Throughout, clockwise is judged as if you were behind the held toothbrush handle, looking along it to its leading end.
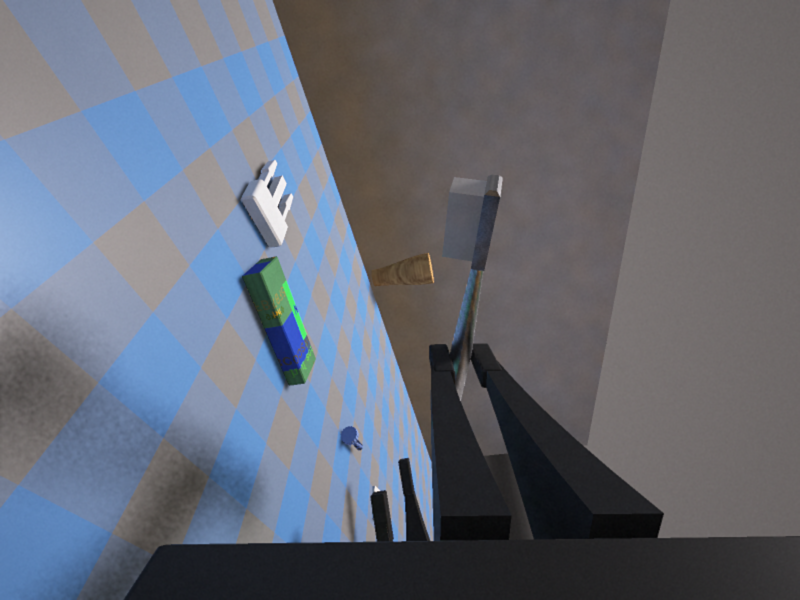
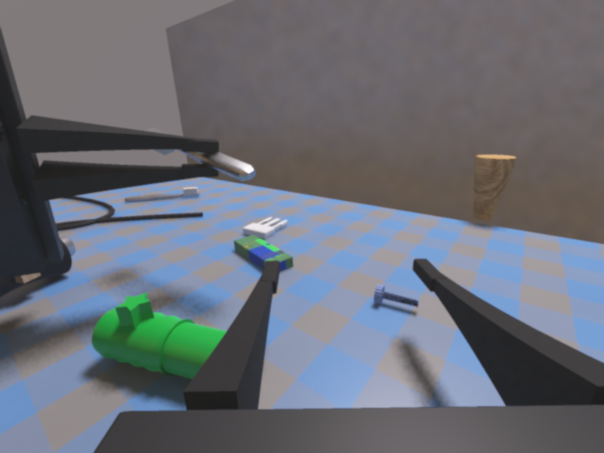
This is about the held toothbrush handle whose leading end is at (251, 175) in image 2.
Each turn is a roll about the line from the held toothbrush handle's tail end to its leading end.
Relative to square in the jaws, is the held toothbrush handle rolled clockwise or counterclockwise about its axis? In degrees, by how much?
Clockwise, 14.9°
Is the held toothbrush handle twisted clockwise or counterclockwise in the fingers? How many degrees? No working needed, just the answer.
Clockwise, 14.9°
